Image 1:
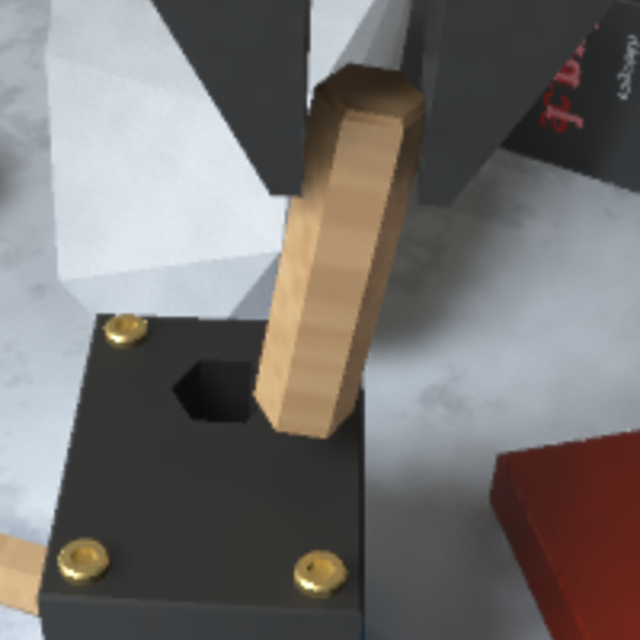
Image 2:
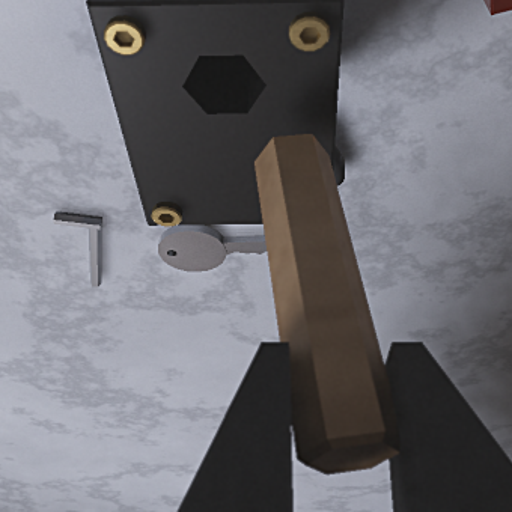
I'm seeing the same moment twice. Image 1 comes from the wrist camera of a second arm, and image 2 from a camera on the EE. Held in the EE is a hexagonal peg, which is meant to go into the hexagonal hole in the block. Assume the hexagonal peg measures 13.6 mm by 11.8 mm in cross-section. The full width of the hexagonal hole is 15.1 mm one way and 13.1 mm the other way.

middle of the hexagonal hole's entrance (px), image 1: (222, 390)
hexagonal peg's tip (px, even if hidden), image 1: (302, 407)
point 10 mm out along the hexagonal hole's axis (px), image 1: (221, 338)
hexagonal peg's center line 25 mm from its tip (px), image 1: (334, 267)
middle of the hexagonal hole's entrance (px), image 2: (224, 86)
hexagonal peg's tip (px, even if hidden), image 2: (291, 155)
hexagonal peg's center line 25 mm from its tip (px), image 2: (315, 273)
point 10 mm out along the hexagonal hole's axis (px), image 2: (220, 123)
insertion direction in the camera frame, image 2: [0.00, -0.69, 0.72]
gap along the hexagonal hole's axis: 0.73 cm
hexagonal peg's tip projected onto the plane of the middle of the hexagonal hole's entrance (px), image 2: (290, 128)
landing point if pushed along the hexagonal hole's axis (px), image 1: (300, 445)
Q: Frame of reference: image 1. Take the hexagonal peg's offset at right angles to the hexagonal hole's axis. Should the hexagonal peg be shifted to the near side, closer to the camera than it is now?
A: No
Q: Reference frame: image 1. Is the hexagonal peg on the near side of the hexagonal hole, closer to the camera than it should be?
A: Yes
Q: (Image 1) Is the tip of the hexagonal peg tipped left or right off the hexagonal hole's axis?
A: left
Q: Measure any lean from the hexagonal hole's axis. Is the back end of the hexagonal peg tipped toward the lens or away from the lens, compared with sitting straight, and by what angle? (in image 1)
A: Toward the lens, 2°
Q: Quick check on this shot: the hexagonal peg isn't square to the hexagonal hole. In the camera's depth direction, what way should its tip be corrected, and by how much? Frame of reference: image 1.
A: Toward the camera, 2°
